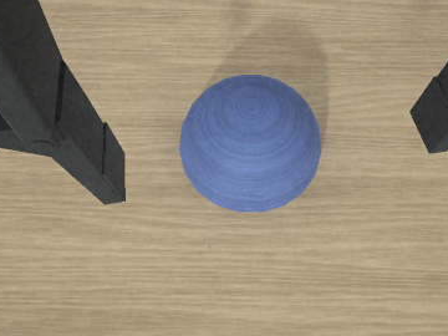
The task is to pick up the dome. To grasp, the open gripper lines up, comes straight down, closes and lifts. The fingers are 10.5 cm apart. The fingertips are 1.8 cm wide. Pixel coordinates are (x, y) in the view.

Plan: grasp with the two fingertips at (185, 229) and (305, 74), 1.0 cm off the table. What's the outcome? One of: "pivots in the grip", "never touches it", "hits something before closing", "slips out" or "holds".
holds
